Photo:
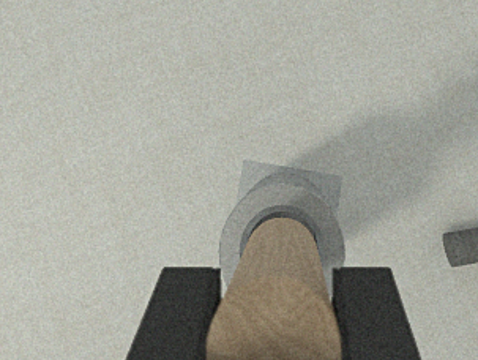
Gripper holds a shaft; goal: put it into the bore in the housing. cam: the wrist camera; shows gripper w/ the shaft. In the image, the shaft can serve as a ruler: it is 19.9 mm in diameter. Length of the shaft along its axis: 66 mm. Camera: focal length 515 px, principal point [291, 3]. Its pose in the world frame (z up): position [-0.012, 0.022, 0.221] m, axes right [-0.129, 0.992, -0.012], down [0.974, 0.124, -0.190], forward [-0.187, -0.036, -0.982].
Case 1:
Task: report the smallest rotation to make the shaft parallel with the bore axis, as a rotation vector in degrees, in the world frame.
[0, 0, 0]
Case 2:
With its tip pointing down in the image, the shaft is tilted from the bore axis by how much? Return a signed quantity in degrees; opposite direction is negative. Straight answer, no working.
0
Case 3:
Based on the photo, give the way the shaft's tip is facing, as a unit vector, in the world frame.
[0.08, 0.00, -1.00]
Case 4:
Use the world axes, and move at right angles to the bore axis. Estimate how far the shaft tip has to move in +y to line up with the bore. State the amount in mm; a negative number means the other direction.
+0.1
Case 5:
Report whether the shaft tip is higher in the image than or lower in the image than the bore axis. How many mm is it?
0.3 mm higher
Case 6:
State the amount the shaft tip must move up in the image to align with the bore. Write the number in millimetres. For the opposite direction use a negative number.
-0.3
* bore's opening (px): [282, 250]
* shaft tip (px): [281, 256]
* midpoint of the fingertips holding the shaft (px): [276, 306]
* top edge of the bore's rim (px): [282, 212]
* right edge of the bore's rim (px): [318, 250]
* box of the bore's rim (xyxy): [246, 212, 318, 290]
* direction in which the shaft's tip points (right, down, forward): [0.00, 0.27, 0.96]
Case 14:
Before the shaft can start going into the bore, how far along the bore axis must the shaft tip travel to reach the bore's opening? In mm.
Unclear from nearly end-on: probably 6 to 24 mm. A look from the side would help.
